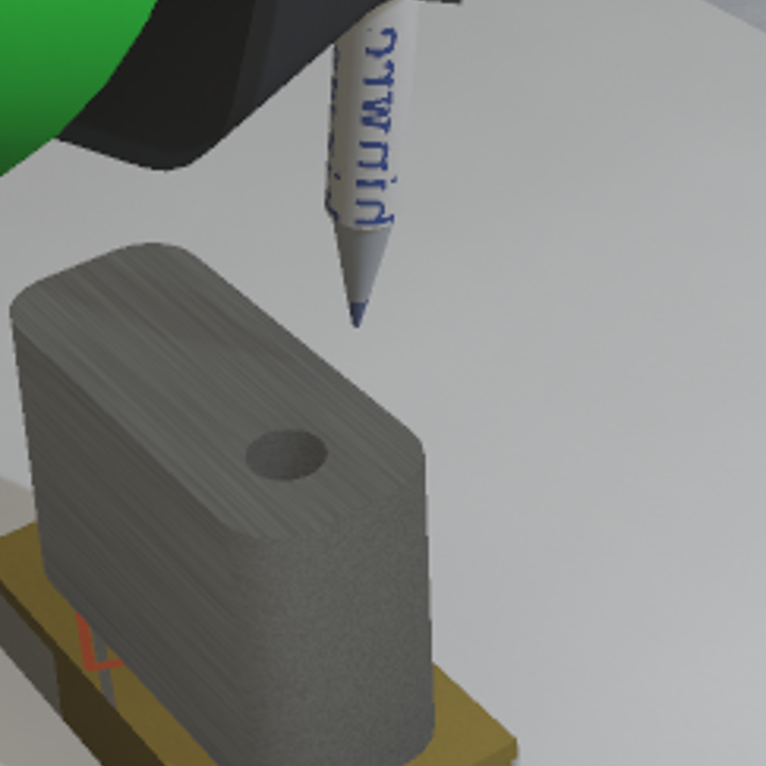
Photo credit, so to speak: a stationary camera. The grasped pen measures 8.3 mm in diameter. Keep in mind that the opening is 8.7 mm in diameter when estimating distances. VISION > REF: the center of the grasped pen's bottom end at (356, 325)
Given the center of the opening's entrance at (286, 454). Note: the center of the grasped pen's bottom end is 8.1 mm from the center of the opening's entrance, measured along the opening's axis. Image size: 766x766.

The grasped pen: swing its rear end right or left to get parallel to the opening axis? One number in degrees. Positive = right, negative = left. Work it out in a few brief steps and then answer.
Bottom at (356, 325)
30 mm back along its center line: (371, 91)
If it were straight, that would be at (343, 84)
The difference has a component of 27.3 px right
At about 9.74 px/mm, that's 27.3 / 9.74 = 2.8 mm
Its rear end leans asin(2.8 / 30) = 5° that way, so its bottom points left
Answer: -5
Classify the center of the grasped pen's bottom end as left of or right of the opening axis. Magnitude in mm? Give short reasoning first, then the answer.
Bottom at (356, 325), opening at (286, 454)
Gap along the axis ≈ 8.1 mm
Pushed straight in, it lands at (359, 386)
Its miss has a component of 77.2 px right
Scale that way ≈ 9.25 px/mm
Offset = 77.2 / 9.25 = 8.3 mm
Answer: 8.3 mm right
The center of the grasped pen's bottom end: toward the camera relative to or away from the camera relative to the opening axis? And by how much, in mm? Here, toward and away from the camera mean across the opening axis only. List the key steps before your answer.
Bottom at (356, 325), opening at (286, 454)
Gap along the axis ≈ 8.1 mm
Pushed straight in, it lands at (359, 386)
Its miss has a component of 63.7 px away from the camera
Scale that way ≈ 5.62 px/mm
Offset = 63.7 / 5.62 = 11.3 mm
Answer: 11.3 mm away
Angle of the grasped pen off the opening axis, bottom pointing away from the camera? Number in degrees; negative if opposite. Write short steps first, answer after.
Bottom at (356, 325)
30 mm back along its center line: (371, 91)
If it were straight, that would be at (343, 84)
The difference has a component of 7.5 px toward the camera
At about 4.75 px/mm, that's 7.5 / 4.75 = 1.6 mm
Its rear end leans asin(1.6 / 30) = 3° that way, so its bottom points away from the camera
Answer: 3
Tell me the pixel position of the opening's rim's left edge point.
(245, 457)
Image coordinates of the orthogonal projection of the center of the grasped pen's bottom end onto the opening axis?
(281, 392)
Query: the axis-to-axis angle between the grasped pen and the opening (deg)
6
